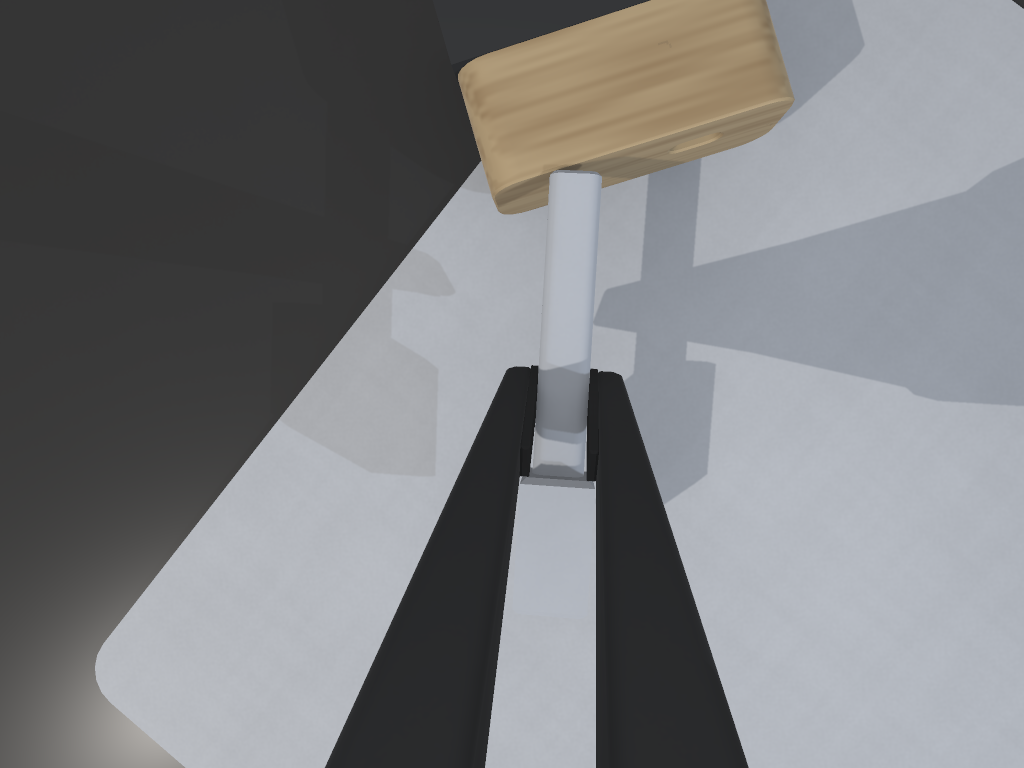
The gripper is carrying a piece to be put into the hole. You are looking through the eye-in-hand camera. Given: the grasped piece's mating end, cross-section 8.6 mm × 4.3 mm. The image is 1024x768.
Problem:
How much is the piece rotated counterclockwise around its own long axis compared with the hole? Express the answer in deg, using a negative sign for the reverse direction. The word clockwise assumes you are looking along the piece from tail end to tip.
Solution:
0
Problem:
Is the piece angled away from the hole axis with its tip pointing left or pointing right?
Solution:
Right
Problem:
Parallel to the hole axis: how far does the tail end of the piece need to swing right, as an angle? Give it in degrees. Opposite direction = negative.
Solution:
19
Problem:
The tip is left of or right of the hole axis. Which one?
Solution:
Left
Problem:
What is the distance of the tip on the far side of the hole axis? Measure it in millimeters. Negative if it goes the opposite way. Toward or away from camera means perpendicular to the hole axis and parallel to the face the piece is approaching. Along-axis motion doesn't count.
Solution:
-13.9
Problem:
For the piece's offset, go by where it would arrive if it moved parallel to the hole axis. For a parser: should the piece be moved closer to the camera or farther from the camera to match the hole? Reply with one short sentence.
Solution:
It should be moved farther from the camera.
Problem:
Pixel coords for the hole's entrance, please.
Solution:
[695, 143]
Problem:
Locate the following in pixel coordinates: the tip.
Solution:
[576, 172]
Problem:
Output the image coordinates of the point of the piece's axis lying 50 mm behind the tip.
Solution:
[558, 472]
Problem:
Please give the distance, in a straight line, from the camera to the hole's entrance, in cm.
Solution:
13.8 cm
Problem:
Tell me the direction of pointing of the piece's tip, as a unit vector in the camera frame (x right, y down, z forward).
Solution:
[0.06, -1.00, -0.04]
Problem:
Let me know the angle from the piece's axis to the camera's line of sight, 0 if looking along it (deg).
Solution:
76°
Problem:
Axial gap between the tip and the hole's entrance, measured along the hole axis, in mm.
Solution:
1.4 mm
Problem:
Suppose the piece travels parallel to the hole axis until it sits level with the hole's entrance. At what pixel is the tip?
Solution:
[573, 164]
